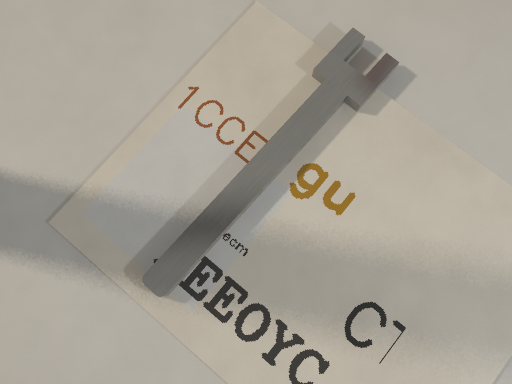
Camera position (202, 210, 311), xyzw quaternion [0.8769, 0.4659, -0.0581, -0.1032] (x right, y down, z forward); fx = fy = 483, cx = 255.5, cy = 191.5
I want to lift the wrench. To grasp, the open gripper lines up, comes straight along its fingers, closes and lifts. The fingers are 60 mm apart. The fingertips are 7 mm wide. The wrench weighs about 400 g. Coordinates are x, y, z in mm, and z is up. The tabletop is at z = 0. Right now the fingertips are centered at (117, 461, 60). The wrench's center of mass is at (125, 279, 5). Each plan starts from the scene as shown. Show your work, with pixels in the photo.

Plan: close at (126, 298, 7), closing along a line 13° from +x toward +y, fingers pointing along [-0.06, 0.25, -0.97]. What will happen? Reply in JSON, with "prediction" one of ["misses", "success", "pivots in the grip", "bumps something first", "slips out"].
Open fingertips: (271, 106) and (338, 164)
Their height above the table: 7 mm
Way in: clear.
The fingers overlap it by 5 mm from their tips.
Width at the pads: 18 mm
Once gripped, the pads press on it head-on.
Weight: about 400 g
Center of mass: (279, 151)
The pads can hold that.
Answer: {"prediction": "success"}

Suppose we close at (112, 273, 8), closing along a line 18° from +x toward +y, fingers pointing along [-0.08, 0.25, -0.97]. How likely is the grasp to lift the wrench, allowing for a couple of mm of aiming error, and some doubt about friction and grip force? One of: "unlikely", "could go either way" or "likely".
Open fingertips: (226, 113) and (297, 166)
Their height above the table: 8 mm
Way in: clear.
The fingers overlap it by 4 mm from their tips.
Width at the pads: 18 mm
Once gripped, the pads press on it head-on.
Weight: about 400 g
Center of mass: (279, 151)
The pads can hold that.
Answer: likely

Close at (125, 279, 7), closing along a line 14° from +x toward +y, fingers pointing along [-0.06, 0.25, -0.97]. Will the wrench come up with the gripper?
Open fingertips: (246, 121) and (315, 178)
Their height above the table: 7 mm
Way in: clear.
The fingers overlap it by 4 mm from their tips.
Width at the pads: 18 mm
Once gripped, the pads press on it head-on.
Weight: about 400 g
Center of mass: (279, 151)
The pads can hold that.
Answer: Yes.

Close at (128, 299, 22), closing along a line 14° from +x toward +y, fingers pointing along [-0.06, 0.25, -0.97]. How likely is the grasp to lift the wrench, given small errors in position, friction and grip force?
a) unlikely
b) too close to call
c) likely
Open fingertips: (274, 100) and (346, 159)
Their height above the table: 22 mm
Way in: clear.
Between the pads: nothing. They close 10 mm short of it.
Answer: a

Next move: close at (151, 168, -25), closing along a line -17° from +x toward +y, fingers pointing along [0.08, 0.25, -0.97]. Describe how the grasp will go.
Open fingertips: (155, 239) and (177, 324)
Their height above the table: -25 mm
Way in: a finger hits the table at (133, 236).
Answer: A finger hits the table on the way in.

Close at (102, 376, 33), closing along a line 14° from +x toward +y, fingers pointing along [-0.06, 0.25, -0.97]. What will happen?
Open fingertips: (348, 1) and (422, 57)
Their height above the table: 33 mm
Way in: clear.
Between the pads: nothing. They close 82 mm to the side of it.
Answer: The fingers miss it, and close on air.
